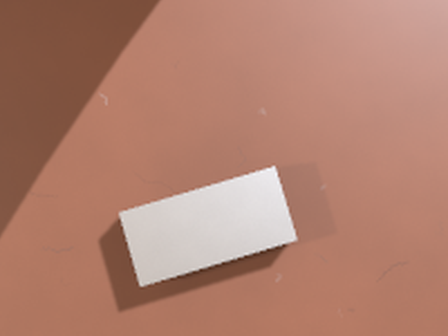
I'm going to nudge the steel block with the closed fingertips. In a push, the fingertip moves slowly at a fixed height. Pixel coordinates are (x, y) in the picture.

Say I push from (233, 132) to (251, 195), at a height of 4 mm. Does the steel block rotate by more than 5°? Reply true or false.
true
